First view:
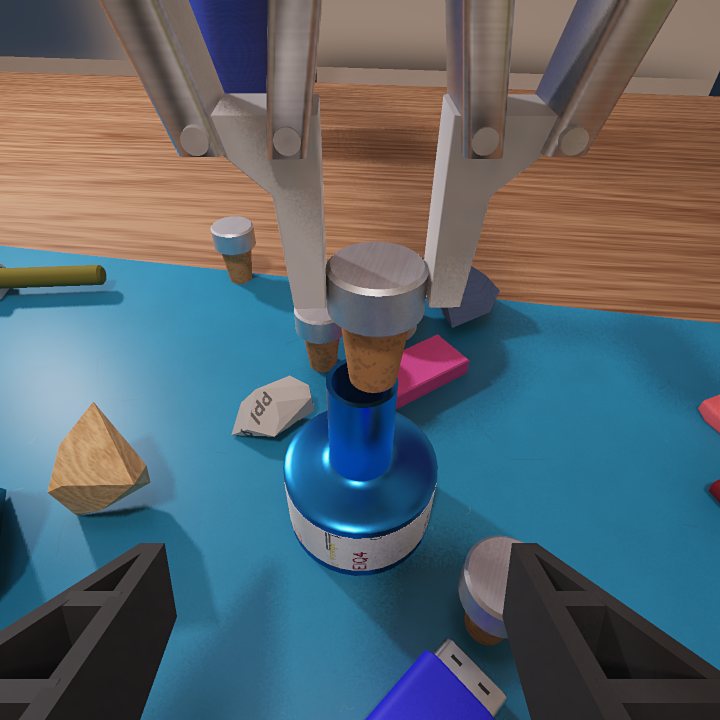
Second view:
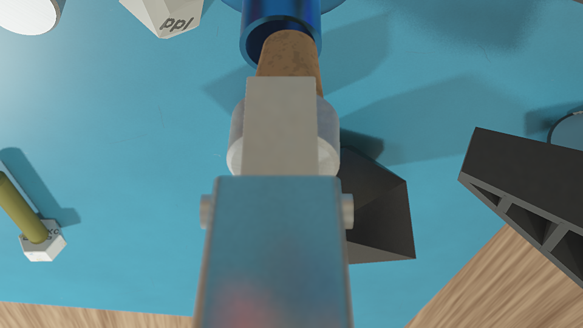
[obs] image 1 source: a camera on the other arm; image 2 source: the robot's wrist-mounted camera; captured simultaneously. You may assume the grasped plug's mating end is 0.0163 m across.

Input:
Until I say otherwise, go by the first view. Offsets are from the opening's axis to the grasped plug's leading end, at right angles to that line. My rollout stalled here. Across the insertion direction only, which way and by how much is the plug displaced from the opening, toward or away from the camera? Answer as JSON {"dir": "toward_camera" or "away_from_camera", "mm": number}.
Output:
{"dir": "toward_camera", "mm": 2.1}
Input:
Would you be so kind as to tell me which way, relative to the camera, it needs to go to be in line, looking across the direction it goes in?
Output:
Away from the camera
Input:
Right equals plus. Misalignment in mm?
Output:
2.9 mm
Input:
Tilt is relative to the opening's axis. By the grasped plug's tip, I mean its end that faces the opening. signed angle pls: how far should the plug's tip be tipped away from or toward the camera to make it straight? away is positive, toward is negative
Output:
+2°
